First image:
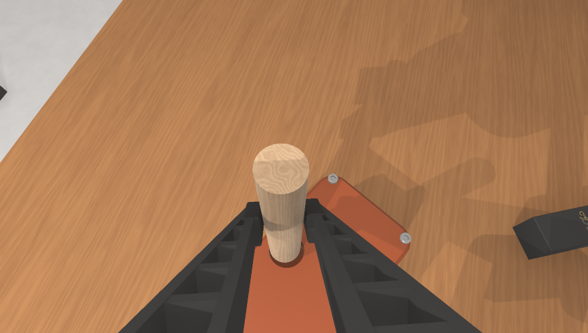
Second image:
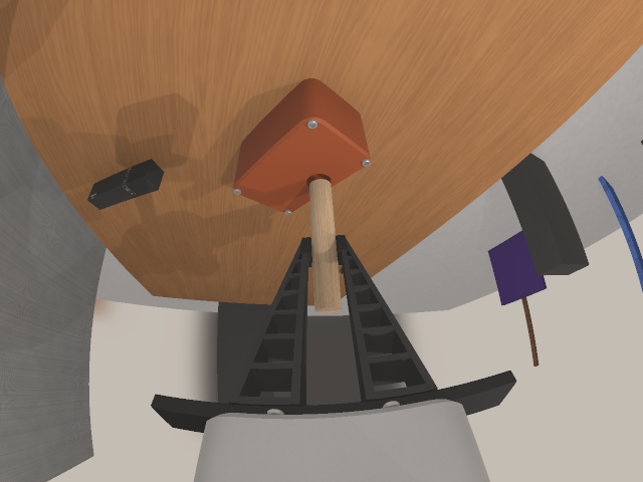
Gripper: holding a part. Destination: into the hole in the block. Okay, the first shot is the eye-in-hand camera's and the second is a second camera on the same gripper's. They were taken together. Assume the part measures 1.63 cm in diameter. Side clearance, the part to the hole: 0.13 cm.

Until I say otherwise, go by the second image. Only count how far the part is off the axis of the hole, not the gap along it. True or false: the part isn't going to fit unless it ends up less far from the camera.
True
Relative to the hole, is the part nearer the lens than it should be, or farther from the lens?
Farther
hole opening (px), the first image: (286, 249)
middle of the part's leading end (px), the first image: (284, 246)
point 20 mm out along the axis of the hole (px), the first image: (286, 240)
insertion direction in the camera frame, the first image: [-0.01, 0.45, 0.89]
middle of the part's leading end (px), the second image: (320, 185)
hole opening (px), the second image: (318, 181)
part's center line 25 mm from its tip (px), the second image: (321, 213)
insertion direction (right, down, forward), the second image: [-0.07, -0.90, 0.43]
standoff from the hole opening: 3.2 mm
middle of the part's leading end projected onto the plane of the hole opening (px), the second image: (320, 182)
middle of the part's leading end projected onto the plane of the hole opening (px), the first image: (285, 248)
